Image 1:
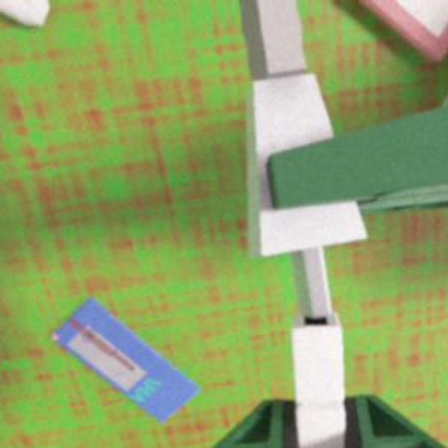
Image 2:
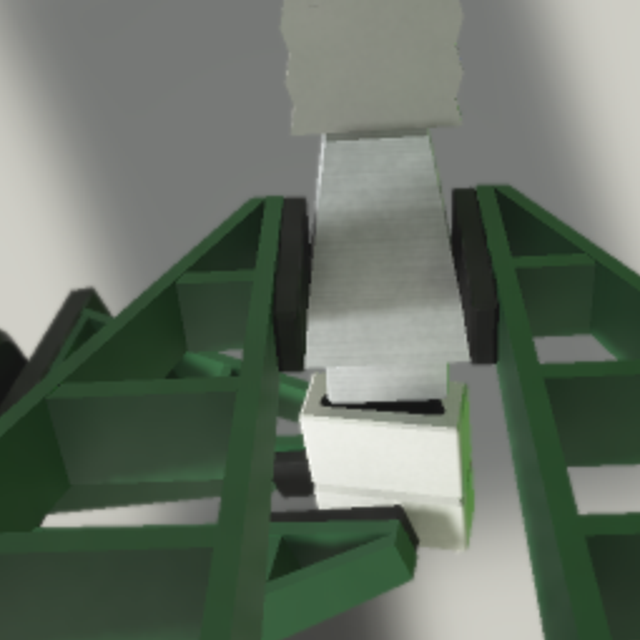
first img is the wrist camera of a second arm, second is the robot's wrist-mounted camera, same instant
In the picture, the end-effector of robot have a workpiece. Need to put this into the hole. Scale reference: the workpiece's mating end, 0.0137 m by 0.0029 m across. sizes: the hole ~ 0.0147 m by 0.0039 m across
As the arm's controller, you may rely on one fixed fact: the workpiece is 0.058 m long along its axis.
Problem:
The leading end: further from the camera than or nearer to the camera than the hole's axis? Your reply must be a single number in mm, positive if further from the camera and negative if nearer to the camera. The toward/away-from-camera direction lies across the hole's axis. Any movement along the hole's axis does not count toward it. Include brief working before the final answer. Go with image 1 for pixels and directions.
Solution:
Image 1: leading end at (313, 314), hole at (315, 319)
Image 2: leading end at (388, 393), hole at (383, 398)
Let g be the gap along the axis, d the offset away from image 1's camera, and s the offset to the right in image 1
s ≈ -0.2 mm
In image 1 it looks 0.8 mm out along the axis: 0.99 g + 0.14 d = 0.8
In image 2 it looks 0.6 mm across the axis (right is positive): 0.96 d - 0.28 s = 0.6
Solving: g = 0.7 mm, d = 0.6 mm
Answer: +0.6
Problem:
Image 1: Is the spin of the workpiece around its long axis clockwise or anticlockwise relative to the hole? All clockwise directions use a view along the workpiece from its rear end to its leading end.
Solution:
Anticlockwise
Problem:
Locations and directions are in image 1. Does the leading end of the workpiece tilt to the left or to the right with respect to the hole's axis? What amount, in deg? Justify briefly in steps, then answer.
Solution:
Leading end at (313, 314)
30 mm back along its center line: (283, 120)
If it were straight, that would be at (304, 116)
The difference has a component of 21.0 px to the left
At about 6.48 px/mm, that's 21.0 / 6.48 = 3.2 mm
Its rear end leans asin(3.2 / 30) = 6° that way, so its leading end points to the right
Answer: 6° right
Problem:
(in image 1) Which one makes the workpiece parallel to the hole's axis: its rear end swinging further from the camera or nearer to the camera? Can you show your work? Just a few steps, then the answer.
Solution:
If it were straight, the workpiece would be seen about 83° from end-on
It's seen about 85° from end-on
Its rear end leans 85 - 83 = 2° further from the camera, so its leading end points nearer to the camera
Answer: Nearer
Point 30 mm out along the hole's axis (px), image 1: (306, 121)
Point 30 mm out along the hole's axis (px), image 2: (355, 185)
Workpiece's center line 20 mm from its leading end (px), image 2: (381, 246)
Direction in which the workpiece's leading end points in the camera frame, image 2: [0.08, 0.82, 0.56]
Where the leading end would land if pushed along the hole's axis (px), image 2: (388, 397)
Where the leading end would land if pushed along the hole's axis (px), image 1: (314, 319)
